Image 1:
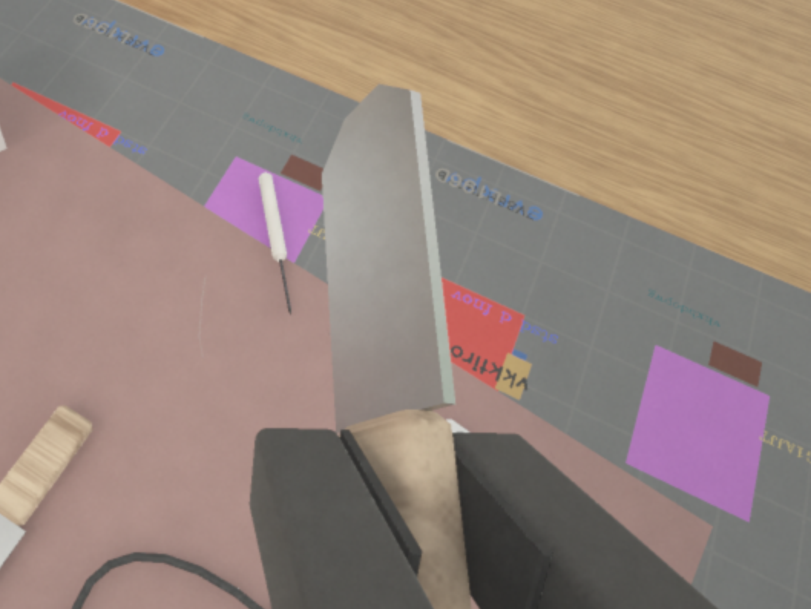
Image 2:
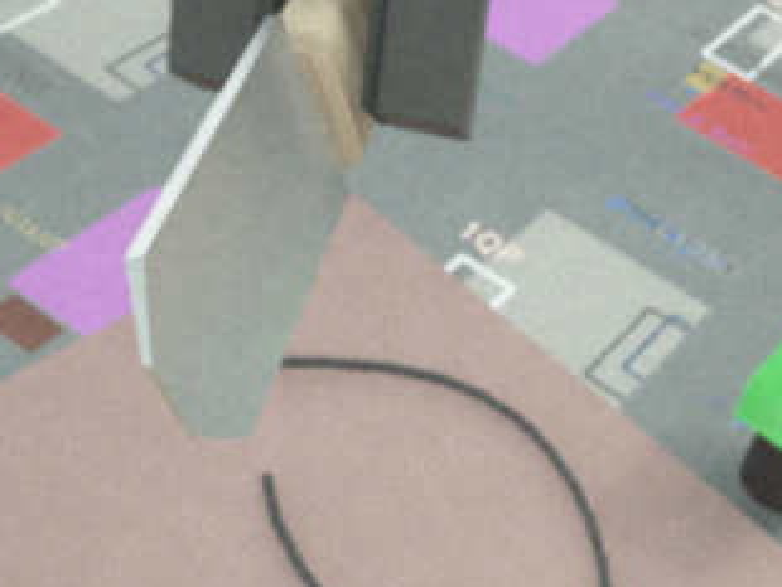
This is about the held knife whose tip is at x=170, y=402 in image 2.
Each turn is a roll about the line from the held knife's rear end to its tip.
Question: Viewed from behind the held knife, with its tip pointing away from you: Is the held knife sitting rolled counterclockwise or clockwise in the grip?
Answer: clockwise

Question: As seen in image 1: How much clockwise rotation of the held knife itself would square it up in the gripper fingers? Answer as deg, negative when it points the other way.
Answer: -18.5

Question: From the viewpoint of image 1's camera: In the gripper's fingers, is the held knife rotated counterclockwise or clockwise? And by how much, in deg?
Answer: clockwise, 18.5°

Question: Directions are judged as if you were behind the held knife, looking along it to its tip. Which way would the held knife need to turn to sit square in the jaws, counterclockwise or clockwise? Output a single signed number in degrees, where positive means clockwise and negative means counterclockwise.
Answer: -18.5
